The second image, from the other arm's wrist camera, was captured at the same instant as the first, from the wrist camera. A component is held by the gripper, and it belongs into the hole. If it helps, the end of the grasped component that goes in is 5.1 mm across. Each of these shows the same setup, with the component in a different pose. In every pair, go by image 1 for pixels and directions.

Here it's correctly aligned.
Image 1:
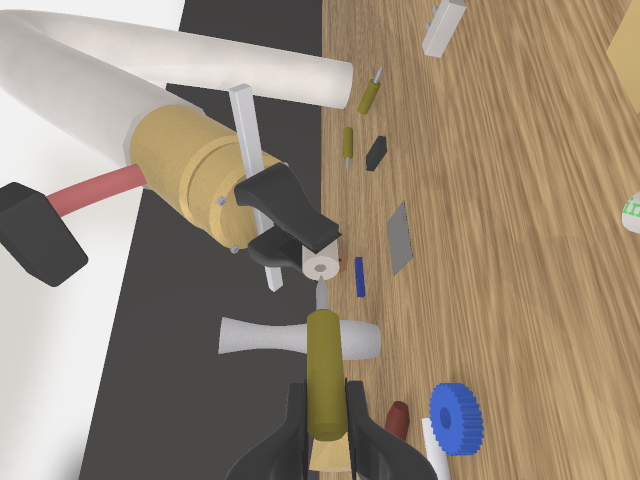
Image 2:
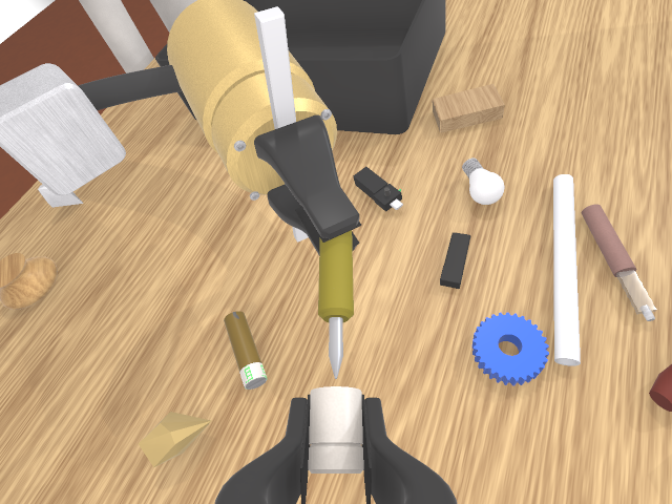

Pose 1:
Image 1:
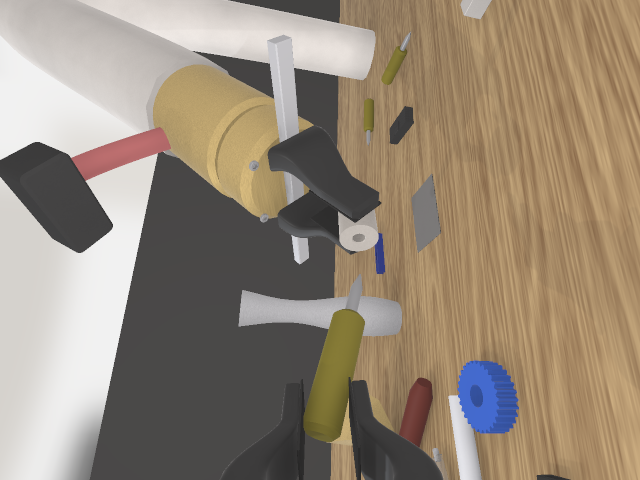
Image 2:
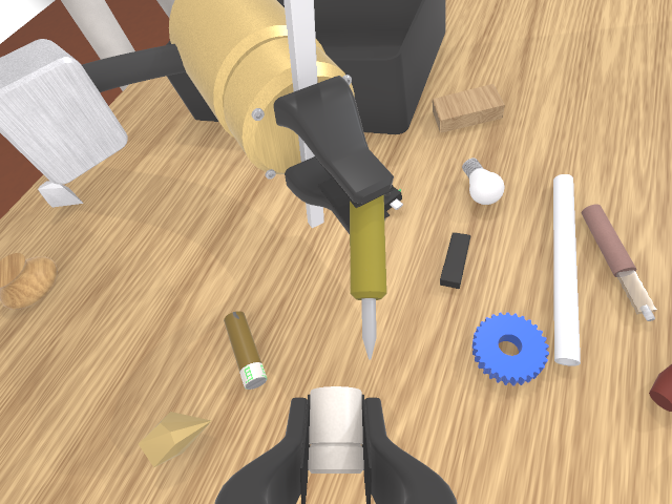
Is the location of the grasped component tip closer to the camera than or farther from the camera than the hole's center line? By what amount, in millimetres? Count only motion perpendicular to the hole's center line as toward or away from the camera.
11.9 mm farther

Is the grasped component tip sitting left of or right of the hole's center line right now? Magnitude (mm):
1.0 mm left
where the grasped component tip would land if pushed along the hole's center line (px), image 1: (358, 255)
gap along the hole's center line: 10.7 mm

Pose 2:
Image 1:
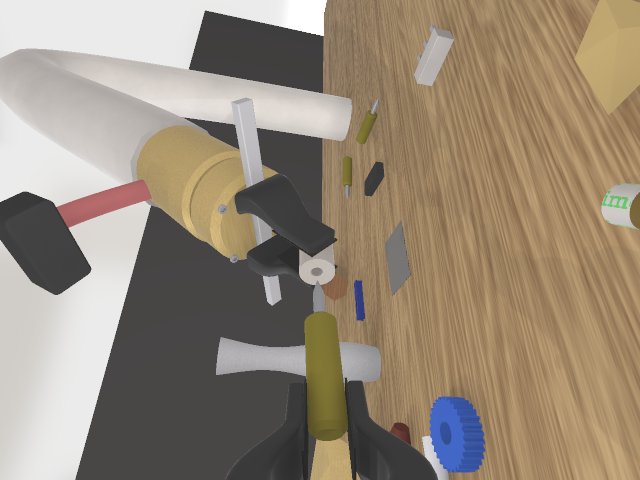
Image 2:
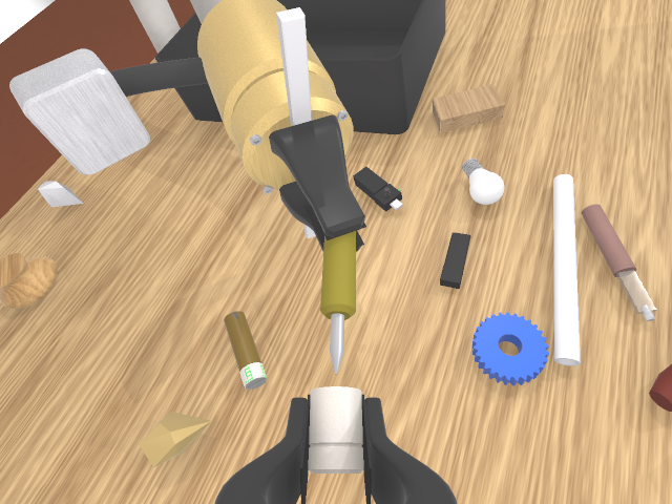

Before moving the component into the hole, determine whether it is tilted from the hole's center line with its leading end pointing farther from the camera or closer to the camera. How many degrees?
2 degrees closer

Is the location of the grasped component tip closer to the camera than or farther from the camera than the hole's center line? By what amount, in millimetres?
0.0 mm

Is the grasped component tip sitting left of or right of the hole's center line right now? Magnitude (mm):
0.1 mm right
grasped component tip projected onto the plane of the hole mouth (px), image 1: (317, 272)
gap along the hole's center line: 5.7 mm
